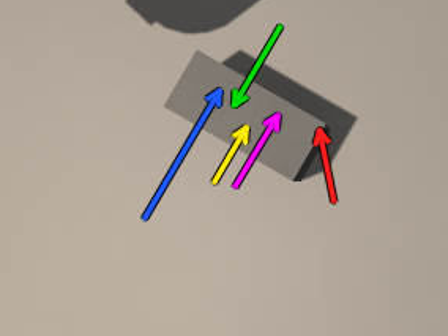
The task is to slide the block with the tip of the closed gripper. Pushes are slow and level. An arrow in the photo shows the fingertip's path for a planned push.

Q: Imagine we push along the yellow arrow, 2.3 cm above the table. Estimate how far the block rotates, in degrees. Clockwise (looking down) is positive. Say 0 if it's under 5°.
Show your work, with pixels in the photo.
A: The push goes from (214, 181) to (246, 127).
In the photo, it goes mostly up.
The center of mass is at (252, 119).
The push's line passes through the center of mass.
Pushing up, through the center of mass, slides it with almost no turn.
Answer: 0
